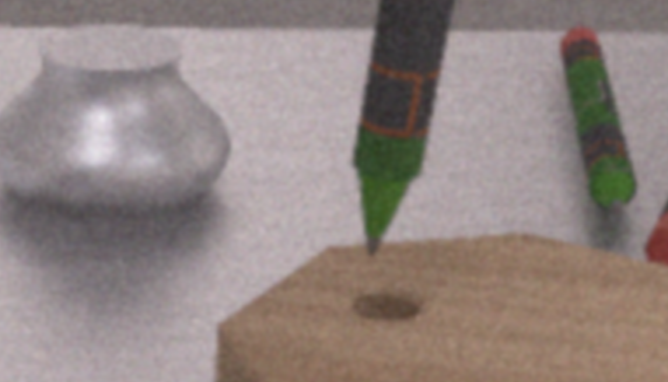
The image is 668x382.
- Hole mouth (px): (384, 302)
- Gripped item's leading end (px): (370, 255)
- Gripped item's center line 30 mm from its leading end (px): (404, 69)
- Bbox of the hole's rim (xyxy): [348, 287, 420, 318]
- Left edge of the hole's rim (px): (348, 299)
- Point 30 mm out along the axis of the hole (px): (403, 122)
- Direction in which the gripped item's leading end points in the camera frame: [-0.08, 0.87, 0.49]
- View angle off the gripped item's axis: 67.9°
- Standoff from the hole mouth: 8 mm
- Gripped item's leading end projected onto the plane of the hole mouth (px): (365, 302)
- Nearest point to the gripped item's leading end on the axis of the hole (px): (389, 255)
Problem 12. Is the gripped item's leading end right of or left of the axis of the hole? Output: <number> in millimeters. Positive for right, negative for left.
-3
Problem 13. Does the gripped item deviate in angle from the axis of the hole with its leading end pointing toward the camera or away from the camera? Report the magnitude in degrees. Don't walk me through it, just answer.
Toward, 1.2°
